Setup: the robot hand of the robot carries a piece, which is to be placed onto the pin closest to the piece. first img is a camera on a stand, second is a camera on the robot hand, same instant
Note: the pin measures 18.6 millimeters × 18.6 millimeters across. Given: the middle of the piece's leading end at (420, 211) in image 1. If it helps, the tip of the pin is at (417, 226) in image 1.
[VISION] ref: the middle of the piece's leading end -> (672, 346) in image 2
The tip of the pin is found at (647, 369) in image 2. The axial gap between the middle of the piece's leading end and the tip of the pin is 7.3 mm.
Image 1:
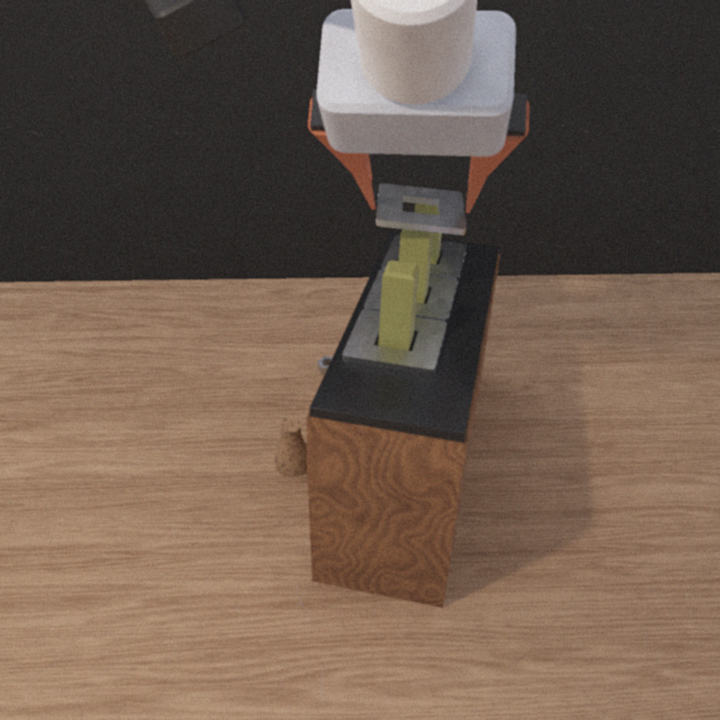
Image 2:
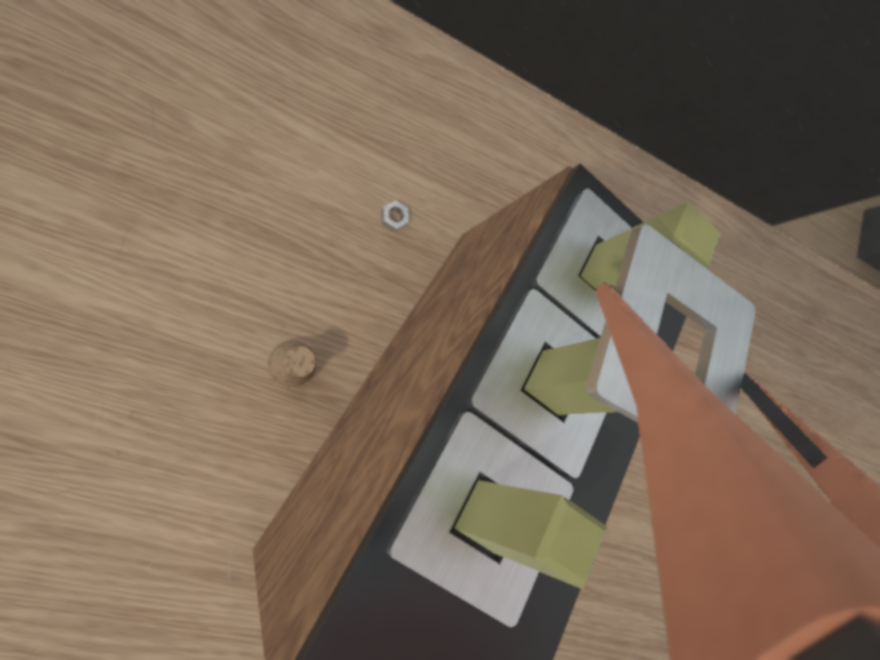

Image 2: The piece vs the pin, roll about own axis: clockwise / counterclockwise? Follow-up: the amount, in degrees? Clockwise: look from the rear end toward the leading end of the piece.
10° counterclockwise
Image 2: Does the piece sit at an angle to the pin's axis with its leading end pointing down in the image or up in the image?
up
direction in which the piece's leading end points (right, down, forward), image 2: [-0.45, 0.12, 0.88]
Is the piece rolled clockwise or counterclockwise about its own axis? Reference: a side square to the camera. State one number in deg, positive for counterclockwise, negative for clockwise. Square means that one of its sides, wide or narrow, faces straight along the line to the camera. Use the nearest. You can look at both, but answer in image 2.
-30
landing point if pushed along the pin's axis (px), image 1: (419, 221)
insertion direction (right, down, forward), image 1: [-0.04, 0.82, 0.57]
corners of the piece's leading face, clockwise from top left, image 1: (378, 189), (460, 198), (465, 235), (375, 226)
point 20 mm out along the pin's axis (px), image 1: (420, 197)
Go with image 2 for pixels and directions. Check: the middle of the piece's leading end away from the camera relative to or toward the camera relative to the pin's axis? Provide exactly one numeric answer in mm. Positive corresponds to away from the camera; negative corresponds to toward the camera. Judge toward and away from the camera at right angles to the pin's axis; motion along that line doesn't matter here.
+4.8
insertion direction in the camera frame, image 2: [-0.42, 0.17, 0.89]
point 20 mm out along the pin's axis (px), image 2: (701, 361)
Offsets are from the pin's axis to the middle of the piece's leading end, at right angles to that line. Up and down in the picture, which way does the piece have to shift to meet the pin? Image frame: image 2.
Down
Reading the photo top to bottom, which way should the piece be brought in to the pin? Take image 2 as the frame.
Toward the bottom
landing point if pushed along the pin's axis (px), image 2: (654, 349)
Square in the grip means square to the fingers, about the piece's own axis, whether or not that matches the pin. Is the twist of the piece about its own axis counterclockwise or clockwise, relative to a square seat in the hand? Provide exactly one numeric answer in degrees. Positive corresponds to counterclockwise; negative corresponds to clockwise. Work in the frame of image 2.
+3
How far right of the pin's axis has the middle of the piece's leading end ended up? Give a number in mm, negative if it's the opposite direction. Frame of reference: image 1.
+0.7
